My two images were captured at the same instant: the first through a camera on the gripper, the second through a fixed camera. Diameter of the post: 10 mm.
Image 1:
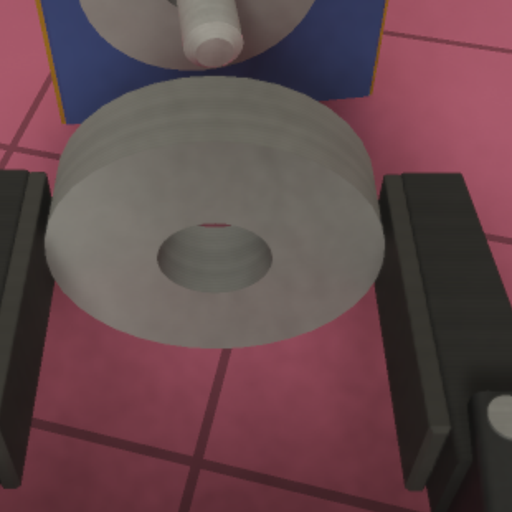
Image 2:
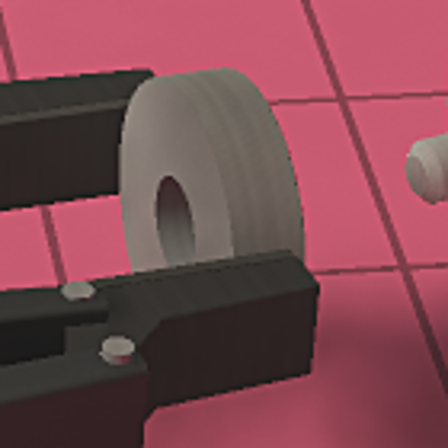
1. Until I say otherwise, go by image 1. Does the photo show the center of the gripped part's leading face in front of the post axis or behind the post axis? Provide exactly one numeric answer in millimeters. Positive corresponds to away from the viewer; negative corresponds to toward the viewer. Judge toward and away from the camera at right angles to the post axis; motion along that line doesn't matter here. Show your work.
Image 1: leading end at [215, 193], post at [214, 52]
Image 2: leading end at [246, 215], post at [415, 175]
Let g be the gap along the axis, d the offset away from image 1's camera, and s the offset to the right in image 1
s ≈ -3.4 mm
In image 1 it looks 19.5 mm out along the axis: 0.67 g + 0.74 d + 0.01 s = 19.5
In image 2 it looks -1.0 mm across the axis (down is positive): 0.87 d + 0.49 s = -1.0
Solving: g = 28.3 mm, d = 0.8 mm
Answer: 0.8
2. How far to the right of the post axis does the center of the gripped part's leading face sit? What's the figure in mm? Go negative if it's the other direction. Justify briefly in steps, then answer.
Leading end at [215, 193], post at [214, 52]
Gap along the axis ≈ 28.1 mm
Pushed straight on, it lands at [194, 59]
Its miss has a component of 20.6 px to the left
Scale that way ≈ 6.13 px/mm
Offset = 20.6 / 6.13 = 3.4 mm
Answer: -3.4
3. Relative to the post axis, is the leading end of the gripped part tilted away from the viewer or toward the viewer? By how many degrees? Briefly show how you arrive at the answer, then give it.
If it were straight, the gripped part would be seen about 52° from end-on
It's seen about 49° from end-on
Its tail end leans 52 - 49 = 3° toward the viewer, so its leading end points away from the viewer
Answer: 3° away
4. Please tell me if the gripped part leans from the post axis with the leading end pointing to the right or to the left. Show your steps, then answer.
Leading end at [215, 193]
10 mm back along its center line: [214, 250]
If it were straight, that would be at [224, 251]
The difference has a component of 8.8 px to the left
At about 7.5 px/mm, that's 8.8 / 7.5 = 1.2 mm
Its tail end leans asin(1.2 / 10) = 7° that way, so its leading end points to the right
Answer: right
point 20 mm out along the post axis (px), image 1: [230, 143]
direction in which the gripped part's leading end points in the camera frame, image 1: [0.00, -0.72, 0.70]
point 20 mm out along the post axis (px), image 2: [303, 206]
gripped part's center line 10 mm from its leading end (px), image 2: [184, 224]
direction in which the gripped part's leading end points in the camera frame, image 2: [0.91, -0.19, 0.38]
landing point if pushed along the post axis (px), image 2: [404, 172]
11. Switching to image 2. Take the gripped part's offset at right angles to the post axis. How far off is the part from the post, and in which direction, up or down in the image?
1.0 mm up
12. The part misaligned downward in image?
No
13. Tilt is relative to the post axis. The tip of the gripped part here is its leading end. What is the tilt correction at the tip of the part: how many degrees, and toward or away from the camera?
4° away from the camera
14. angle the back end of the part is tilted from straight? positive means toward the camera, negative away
-4°
